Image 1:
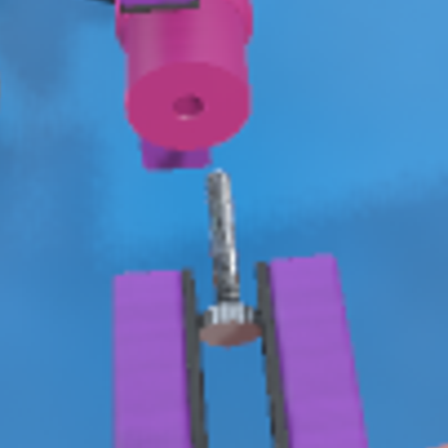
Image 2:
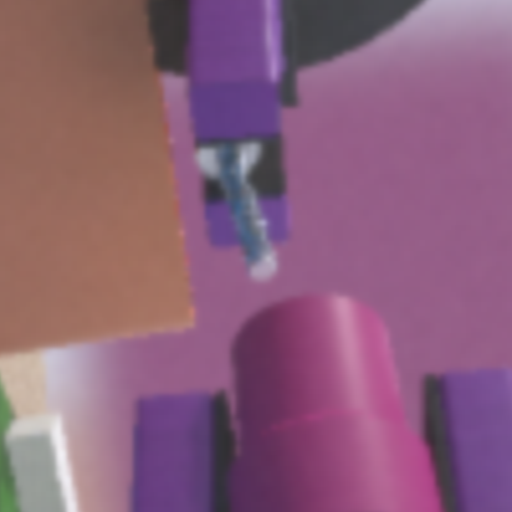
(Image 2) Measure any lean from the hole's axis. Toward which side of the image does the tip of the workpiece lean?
Right

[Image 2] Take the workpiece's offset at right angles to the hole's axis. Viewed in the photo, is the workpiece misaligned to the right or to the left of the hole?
Left

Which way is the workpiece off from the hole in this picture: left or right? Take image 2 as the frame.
left

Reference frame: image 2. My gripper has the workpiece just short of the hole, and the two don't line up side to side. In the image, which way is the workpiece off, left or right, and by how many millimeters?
Left, 3.6 mm

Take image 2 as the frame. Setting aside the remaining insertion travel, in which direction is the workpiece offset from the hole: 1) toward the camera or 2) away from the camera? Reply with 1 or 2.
1
